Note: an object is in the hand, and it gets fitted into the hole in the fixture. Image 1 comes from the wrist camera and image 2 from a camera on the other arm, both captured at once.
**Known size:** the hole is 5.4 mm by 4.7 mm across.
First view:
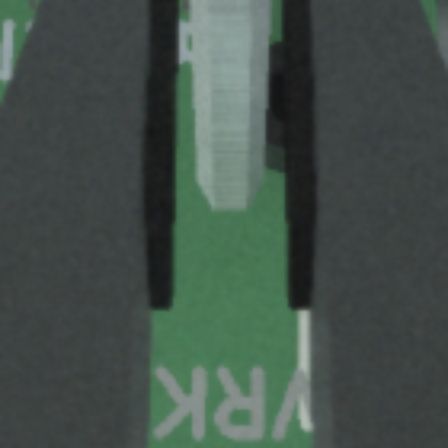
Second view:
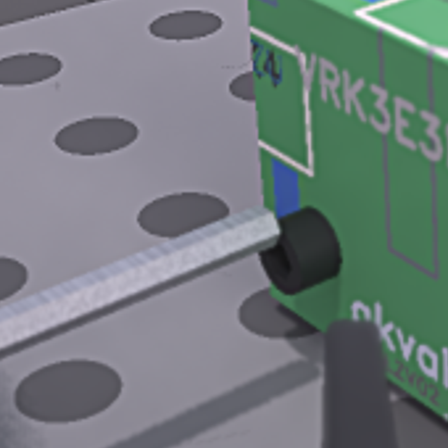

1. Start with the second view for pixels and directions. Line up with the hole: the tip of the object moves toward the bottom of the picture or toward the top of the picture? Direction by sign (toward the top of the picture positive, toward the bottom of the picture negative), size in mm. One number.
-4

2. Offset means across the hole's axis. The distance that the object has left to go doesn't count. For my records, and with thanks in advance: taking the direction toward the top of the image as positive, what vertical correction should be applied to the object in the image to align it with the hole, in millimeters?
-4 mm

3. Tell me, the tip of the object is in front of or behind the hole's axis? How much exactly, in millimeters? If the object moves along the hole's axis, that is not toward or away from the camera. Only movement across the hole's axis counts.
9 mm in front

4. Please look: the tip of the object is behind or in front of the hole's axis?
in front
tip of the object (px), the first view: (230, 183)
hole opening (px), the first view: (294, 93)
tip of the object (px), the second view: (269, 223)
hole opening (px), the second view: (278, 259)
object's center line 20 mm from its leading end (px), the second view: (118, 285)
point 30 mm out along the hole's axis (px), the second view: (57, 353)
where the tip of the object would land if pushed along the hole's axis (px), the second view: (299, 211)
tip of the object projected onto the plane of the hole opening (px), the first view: (230, 199)

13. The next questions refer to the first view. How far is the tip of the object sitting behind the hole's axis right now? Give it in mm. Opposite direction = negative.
-9

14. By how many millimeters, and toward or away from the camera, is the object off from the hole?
9 mm toward the camera.
